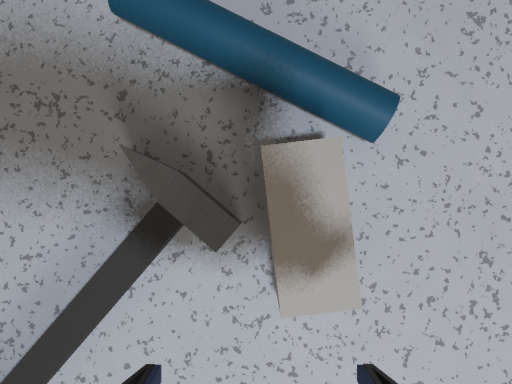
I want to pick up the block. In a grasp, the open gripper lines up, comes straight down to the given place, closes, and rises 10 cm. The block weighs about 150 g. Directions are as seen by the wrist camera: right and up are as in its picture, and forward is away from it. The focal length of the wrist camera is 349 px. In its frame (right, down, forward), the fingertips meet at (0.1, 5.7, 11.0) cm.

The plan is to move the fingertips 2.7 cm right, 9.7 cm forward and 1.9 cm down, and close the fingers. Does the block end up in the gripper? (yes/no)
no

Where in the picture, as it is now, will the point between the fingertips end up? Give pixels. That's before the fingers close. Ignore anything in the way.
(303, 319)

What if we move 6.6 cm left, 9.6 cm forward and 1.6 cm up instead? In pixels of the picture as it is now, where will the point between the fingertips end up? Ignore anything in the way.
(145, 260)

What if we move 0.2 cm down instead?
(259, 378)

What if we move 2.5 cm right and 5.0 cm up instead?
(338, 212)

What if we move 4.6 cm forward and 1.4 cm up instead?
(258, 287)

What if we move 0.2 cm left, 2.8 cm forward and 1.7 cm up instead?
(254, 291)

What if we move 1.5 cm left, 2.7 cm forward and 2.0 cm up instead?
(219, 286)
